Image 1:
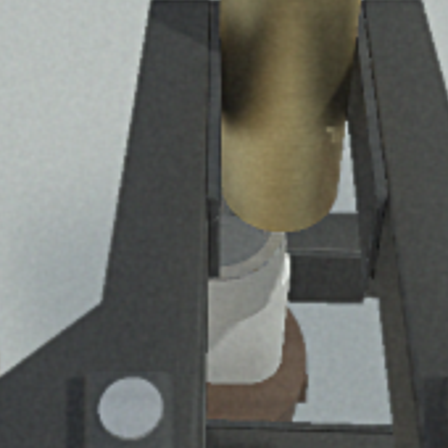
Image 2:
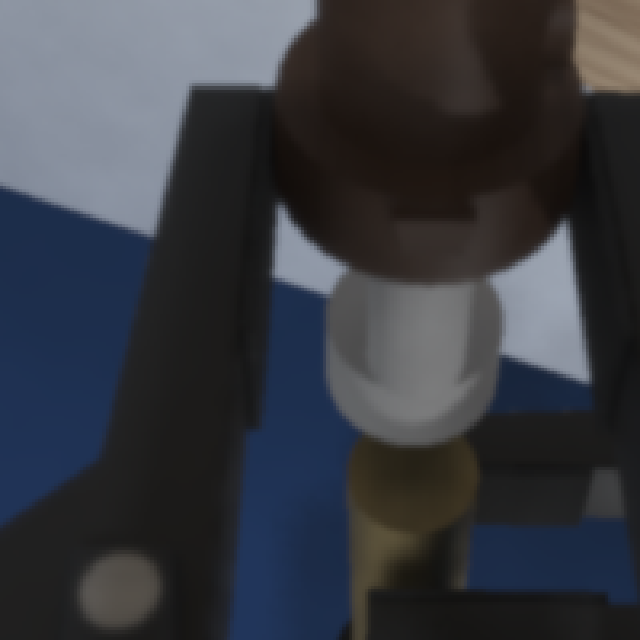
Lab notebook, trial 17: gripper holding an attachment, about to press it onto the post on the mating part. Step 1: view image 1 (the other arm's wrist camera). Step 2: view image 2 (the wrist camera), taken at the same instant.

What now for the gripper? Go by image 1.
Shift the attachment 7.7 mm right. Then push it straight on.
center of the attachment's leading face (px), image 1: [215, 218]
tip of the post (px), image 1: [280, 183]
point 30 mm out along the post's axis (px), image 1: [273, 315]
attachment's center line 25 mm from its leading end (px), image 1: [214, 325]
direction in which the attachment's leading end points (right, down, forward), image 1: [0.02, -0.72, -0.70]
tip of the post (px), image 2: [412, 471]
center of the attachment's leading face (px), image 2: [411, 371]
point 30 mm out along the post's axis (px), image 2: [419, 304]
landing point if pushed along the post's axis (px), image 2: [410, 407]
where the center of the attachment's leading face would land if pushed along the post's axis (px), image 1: [215, 182]
